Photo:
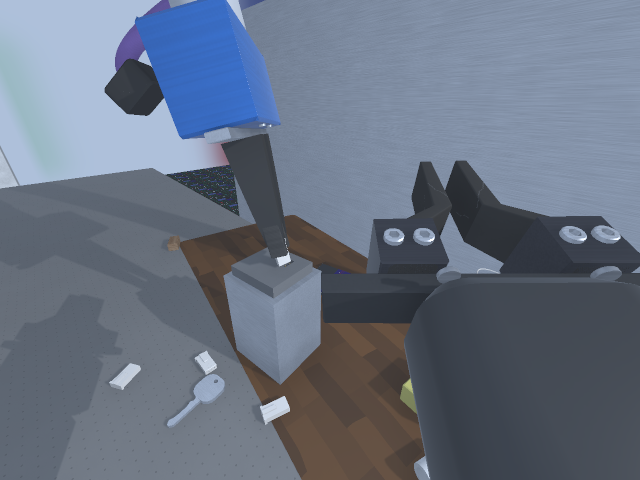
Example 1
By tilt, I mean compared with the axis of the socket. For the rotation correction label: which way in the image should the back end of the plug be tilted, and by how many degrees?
Right, 12.4°
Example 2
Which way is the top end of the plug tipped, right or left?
It's tipped left.
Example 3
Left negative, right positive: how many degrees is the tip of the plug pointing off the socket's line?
12.4°
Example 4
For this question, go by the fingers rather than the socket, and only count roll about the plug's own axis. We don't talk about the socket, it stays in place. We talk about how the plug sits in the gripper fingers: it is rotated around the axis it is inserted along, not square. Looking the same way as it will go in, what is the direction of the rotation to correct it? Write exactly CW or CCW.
CW
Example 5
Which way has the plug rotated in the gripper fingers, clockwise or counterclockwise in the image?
Counterclockwise
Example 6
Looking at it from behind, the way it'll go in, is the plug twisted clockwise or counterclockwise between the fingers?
counterclockwise
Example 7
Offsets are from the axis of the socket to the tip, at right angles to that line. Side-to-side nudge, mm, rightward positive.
3.1 mm
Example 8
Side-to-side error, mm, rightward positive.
-3.1 mm
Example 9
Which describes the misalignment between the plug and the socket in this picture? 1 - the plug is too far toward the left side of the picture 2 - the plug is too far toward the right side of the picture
1
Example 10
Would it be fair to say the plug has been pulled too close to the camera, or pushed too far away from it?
pulled
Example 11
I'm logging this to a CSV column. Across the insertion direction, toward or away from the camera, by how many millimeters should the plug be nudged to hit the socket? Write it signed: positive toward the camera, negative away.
-4.4
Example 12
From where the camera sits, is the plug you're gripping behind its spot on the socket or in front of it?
In front
